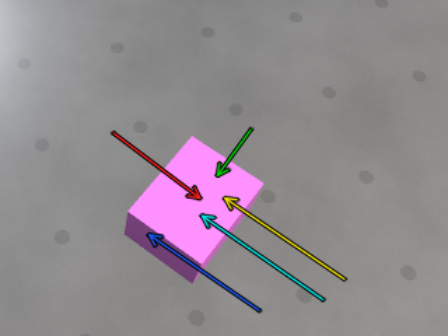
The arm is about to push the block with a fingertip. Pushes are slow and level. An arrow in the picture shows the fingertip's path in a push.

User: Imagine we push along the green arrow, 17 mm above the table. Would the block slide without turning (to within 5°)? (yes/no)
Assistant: yes
